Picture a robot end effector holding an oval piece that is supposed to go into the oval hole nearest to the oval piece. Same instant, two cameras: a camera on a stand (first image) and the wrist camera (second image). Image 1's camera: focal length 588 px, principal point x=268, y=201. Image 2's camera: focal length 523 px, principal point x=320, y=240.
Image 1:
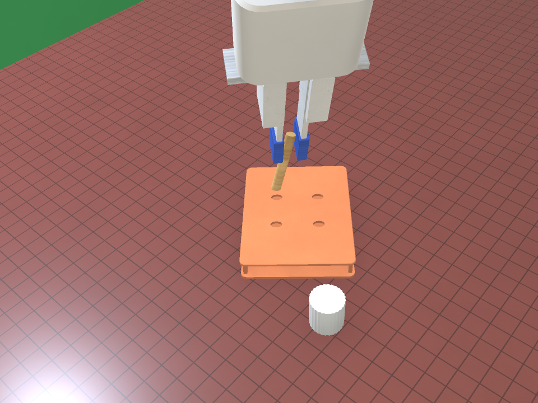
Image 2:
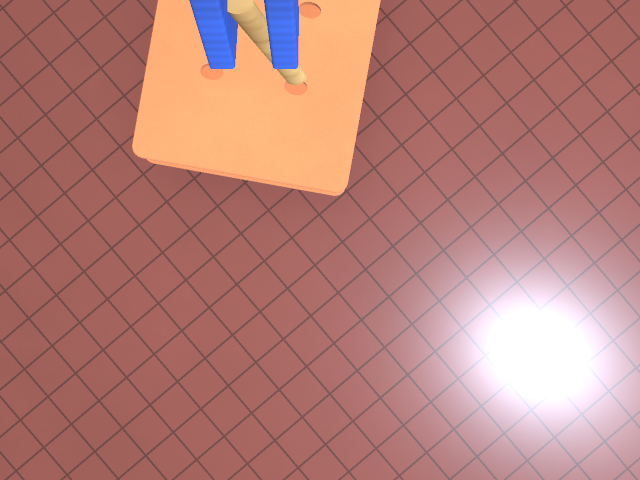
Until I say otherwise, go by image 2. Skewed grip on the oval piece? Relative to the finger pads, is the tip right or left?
right
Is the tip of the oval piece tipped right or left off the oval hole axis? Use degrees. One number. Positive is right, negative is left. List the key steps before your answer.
Tip at x=296, y=77
50 mm back along its center line: x=248, y=16
If it were straight, that would be at x=289, y=22
The difference has a component of 40.3 px left
At about 3.58 px/mm, that's 40.3 / 3.58 = 11.3 mm
Its tail end leans asin(11.3 / 50) = 13° that way, so its tip points right
Answer: 13
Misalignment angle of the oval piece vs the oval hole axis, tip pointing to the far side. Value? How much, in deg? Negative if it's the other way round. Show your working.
Tip at x=296, y=77
50 mm back along its center line: x=248, y=16
If it were straight, that would be at x=289, y=22
The difference has a component of 13.3 px to the far side
At about 3.58 px/mm, that's 13.3 / 3.58 = 3.7 mm
Its tail end leans asin(3.7 / 50) = 4° that way, so its tip points to the near side
Answer: -4
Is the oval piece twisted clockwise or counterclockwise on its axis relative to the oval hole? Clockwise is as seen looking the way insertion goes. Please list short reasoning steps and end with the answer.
Across its tip, its midline runs from x=286, y=78 to x=306, y=77
Matched to the oval hole, that would run from x=286, y=76 to x=306, y=78
So it's rolled about 10° counterclockwise
Answer: counterclockwise
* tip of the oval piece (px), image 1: x=275, y=188
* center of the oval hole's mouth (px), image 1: x=276, y=197
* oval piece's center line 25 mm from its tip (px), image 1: x=282, y=165
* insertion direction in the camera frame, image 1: [0.05, 0.71, 0.70]
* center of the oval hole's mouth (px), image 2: x=295, y=86
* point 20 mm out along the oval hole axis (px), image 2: x=293, y=70
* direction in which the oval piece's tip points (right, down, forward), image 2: [0.22, 0.04, 0.97]
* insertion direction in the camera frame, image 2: [-0.01, 0.00, 1.00]
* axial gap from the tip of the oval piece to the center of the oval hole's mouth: 10.3 mm
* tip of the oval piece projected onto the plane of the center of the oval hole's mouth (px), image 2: x=297, y=85
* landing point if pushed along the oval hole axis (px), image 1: x=276, y=197
